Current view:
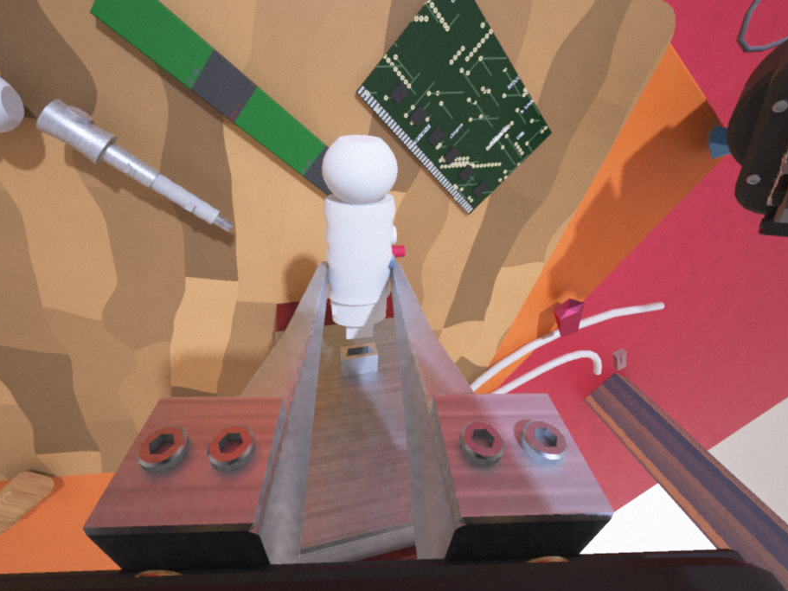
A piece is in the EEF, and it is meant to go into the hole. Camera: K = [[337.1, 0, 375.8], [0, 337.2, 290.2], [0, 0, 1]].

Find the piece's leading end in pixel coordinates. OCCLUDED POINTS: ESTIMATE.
(359, 335)
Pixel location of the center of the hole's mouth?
(359, 350)
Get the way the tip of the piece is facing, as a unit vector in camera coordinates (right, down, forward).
[-0.03, 0.83, 0.56]
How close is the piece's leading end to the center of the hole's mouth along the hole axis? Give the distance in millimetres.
15 mm
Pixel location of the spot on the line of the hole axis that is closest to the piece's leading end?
(359, 323)
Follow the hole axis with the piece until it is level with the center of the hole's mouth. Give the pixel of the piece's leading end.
(359, 363)
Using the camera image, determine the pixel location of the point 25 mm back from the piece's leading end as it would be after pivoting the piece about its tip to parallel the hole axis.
(359, 278)
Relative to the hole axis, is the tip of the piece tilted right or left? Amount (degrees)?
0.0°
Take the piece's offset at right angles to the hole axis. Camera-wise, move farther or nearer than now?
Farther
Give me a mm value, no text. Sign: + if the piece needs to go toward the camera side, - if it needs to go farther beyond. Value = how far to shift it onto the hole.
-7
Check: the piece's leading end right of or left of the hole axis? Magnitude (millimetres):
0 mm
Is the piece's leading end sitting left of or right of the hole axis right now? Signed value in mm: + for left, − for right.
0
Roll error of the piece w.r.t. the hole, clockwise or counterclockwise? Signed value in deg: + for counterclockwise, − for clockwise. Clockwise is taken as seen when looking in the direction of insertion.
-2.4
